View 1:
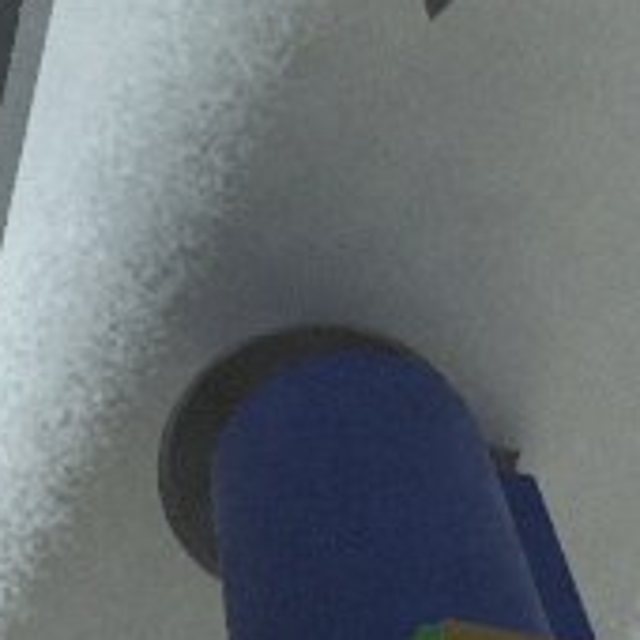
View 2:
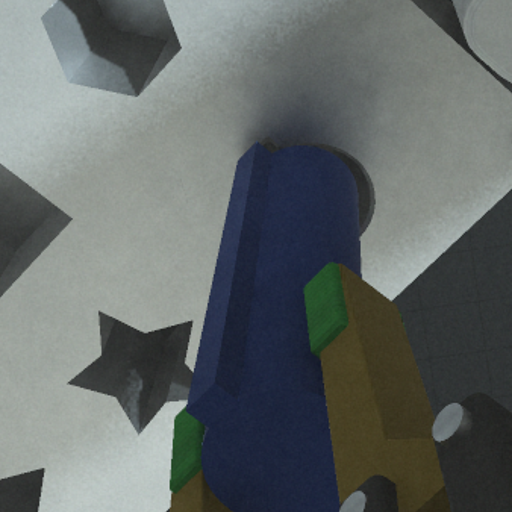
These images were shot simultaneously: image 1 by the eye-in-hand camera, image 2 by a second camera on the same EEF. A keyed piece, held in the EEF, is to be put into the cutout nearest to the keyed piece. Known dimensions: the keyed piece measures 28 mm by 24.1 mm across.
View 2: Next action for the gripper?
Shift the keyed piece 2 mm right and 2 mm away from the camera. Then push it straight in.
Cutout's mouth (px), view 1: (315, 466)
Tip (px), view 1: (350, 477)
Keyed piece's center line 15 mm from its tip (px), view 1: (368, 555)
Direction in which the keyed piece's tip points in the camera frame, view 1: [-0.20, -0.36, 0.91]
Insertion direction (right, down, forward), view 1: [-0.21, -0.37, 0.91]
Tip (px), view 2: (302, 196)
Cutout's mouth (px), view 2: (313, 200)
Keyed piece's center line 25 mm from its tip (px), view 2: (299, 251)
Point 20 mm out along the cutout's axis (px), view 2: (310, 242)
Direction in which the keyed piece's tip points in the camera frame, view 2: [-0.02, -0.37, 0.93]
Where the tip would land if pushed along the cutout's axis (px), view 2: (302, 193)
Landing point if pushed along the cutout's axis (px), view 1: (348, 469)
